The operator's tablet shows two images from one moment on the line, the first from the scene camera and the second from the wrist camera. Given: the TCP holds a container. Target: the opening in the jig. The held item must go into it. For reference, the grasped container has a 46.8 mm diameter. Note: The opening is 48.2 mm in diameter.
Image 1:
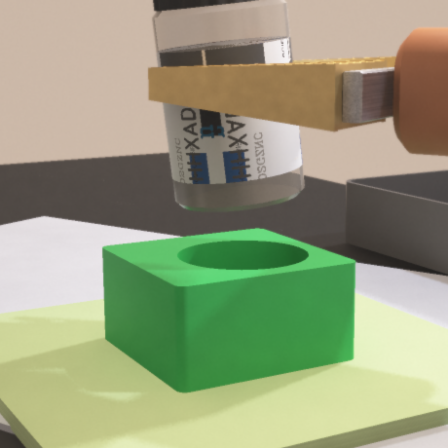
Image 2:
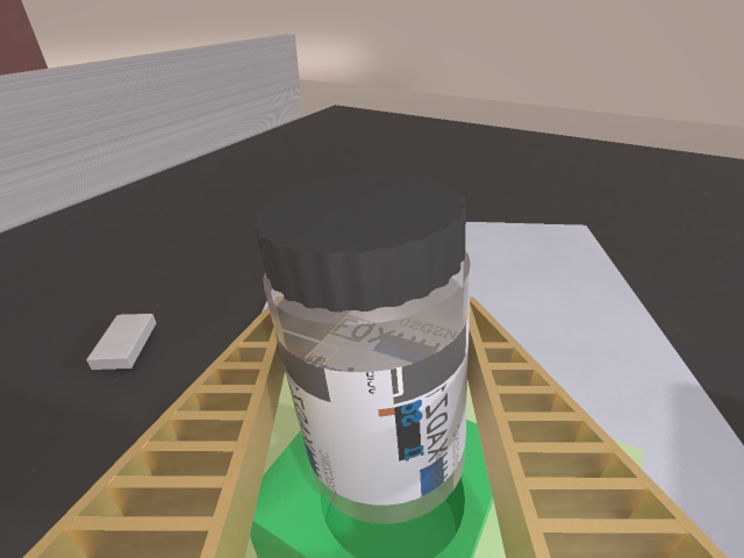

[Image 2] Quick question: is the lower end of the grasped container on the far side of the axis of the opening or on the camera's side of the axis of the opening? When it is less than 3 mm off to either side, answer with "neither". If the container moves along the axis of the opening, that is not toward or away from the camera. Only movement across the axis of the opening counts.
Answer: neither
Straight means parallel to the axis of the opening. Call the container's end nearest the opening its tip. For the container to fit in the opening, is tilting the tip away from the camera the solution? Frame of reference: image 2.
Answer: Yes
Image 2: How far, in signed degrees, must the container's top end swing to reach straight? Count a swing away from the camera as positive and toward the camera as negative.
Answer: -4°
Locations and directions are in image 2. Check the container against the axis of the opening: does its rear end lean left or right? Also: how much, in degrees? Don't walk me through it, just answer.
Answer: Left, 5 degrees
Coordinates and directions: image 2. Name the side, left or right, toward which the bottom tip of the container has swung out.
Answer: right
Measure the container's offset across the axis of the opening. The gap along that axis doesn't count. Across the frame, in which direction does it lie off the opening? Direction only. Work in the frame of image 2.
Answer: left
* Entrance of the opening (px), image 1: (243, 254)
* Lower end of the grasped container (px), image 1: (240, 197)
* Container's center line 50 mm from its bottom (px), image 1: (224, 57)
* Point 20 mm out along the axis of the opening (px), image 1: (242, 200)
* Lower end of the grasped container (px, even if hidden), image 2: (387, 451)
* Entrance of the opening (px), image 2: (392, 488)
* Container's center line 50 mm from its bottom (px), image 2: (372, 320)
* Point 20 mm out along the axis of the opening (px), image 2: (393, 453)
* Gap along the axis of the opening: 21.4 mm
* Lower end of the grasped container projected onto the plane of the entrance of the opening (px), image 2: (386, 489)
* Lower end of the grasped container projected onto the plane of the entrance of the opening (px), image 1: (240, 255)
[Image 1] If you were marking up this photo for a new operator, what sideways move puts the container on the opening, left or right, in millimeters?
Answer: Right, 0.8 mm
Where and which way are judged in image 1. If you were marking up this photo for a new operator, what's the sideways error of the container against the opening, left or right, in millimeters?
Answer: Left, 0.8 mm
